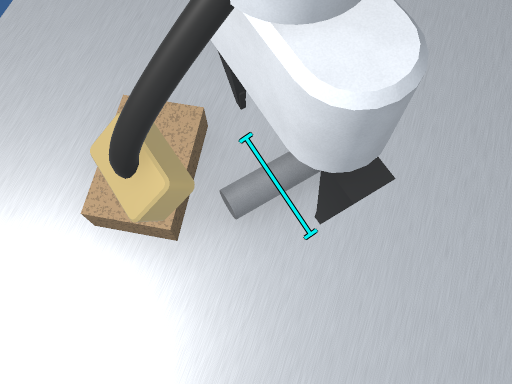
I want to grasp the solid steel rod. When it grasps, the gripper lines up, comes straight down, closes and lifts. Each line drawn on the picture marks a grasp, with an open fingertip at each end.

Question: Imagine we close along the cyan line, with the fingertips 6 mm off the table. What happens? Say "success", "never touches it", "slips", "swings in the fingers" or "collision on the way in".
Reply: success
